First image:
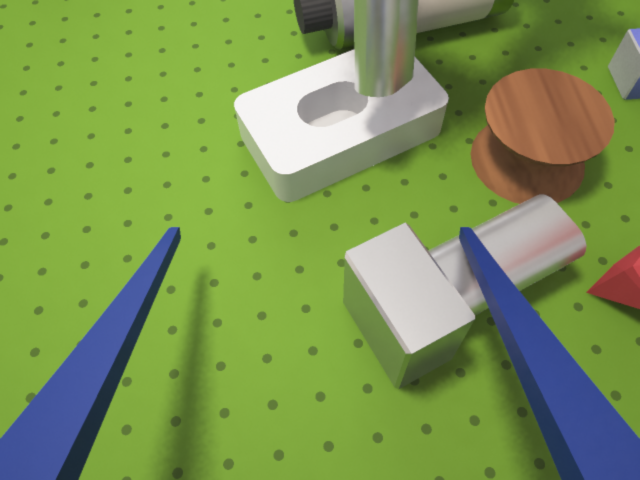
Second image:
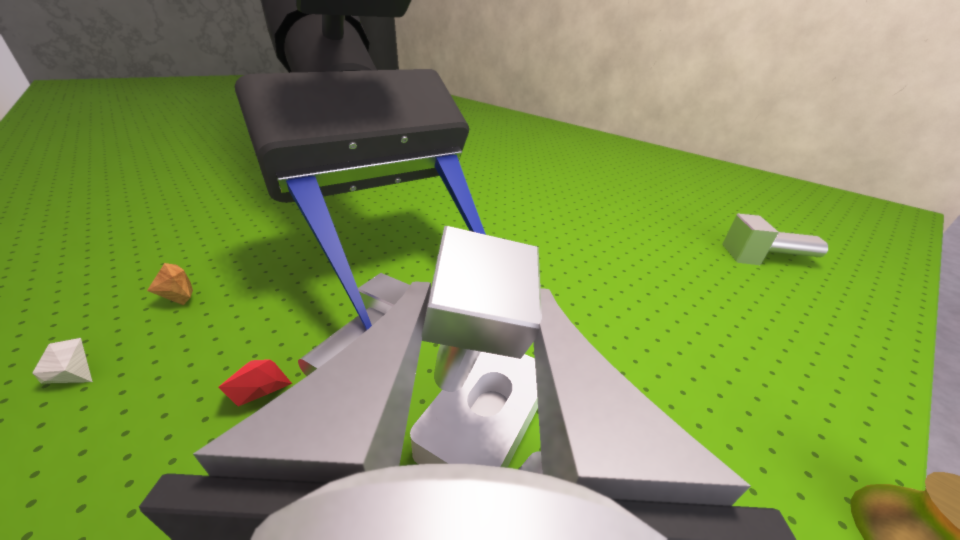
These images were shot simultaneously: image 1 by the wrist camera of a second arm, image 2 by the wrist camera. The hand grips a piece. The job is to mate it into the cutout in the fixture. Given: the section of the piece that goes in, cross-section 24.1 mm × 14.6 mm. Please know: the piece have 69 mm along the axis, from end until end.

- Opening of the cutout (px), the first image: [332, 103]
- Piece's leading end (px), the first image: [384, 81]
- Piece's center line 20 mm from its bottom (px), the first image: [386, 19]
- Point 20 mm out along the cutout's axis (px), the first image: [332, 61]
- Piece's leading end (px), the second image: [451, 366]
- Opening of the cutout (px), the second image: [490, 392]
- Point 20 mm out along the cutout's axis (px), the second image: [493, 365]
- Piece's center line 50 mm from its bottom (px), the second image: [476, 305]
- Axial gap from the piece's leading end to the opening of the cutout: 19.8 mm
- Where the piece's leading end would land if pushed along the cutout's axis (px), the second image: [451, 393]
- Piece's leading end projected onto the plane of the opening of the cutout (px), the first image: [379, 121]

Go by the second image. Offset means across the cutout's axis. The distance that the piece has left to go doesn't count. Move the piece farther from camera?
Yes

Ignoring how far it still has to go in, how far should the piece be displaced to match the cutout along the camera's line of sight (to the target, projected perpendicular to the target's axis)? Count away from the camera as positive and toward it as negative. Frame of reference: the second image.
+1.6 mm

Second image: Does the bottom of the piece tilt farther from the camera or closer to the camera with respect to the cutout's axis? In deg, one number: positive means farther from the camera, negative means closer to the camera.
16

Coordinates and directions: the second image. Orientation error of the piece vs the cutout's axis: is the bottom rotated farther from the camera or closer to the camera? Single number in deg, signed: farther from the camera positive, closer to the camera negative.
16

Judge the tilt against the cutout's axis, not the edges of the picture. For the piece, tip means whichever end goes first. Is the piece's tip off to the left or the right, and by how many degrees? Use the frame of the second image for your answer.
The left, 11°

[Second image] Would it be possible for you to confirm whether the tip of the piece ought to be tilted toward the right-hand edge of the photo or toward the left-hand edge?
It ought to be tilted toward the right-hand edge.

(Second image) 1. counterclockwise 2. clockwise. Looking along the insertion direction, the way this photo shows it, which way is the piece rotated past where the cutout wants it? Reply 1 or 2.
1

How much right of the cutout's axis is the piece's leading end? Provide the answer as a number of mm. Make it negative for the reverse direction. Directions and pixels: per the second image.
-19.1

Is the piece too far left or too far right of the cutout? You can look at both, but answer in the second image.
left

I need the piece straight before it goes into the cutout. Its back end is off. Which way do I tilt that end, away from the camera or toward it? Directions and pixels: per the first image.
Toward the camera.

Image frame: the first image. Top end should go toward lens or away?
toward
